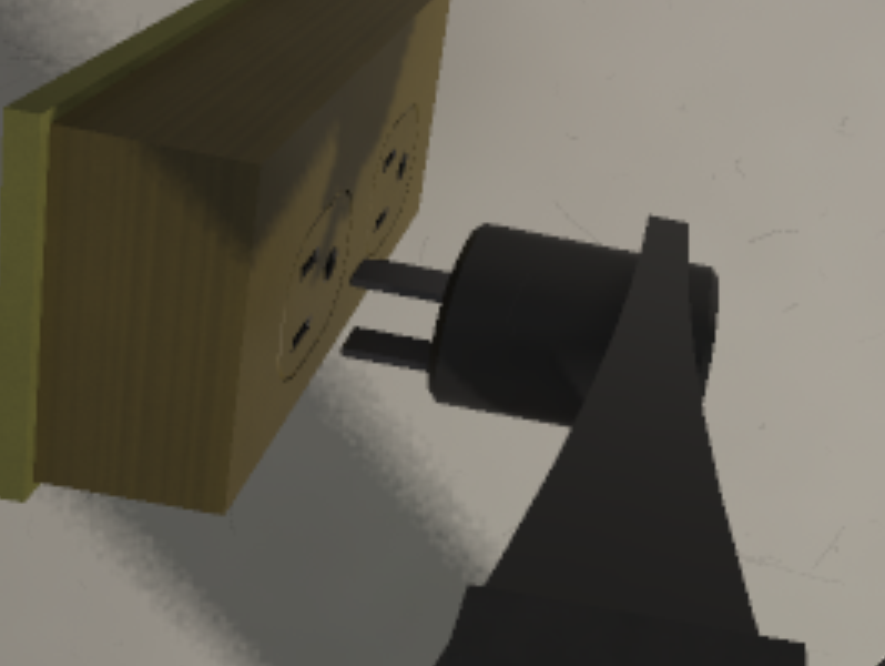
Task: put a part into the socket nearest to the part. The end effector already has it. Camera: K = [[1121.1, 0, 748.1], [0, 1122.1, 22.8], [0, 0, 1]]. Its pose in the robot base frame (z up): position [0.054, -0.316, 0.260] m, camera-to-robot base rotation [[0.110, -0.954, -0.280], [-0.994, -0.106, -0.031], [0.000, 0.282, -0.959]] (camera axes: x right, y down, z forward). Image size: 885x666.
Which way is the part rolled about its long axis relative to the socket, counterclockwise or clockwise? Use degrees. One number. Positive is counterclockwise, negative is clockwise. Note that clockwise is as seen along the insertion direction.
0
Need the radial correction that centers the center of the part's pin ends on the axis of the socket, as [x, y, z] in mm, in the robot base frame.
[-0.1, 0.0, 0.0]
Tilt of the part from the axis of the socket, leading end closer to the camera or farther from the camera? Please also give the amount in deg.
0°
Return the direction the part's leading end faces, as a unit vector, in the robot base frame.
[0.10, 0.99, 0.00]
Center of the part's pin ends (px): [361, 290]
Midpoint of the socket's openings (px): [317, 282]
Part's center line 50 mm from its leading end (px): [661, 347]
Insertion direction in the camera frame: [-0.98, -0.20, -0.06]
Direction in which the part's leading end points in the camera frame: [-0.98, -0.20, -0.06]
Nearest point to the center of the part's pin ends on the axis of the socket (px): [361, 290]
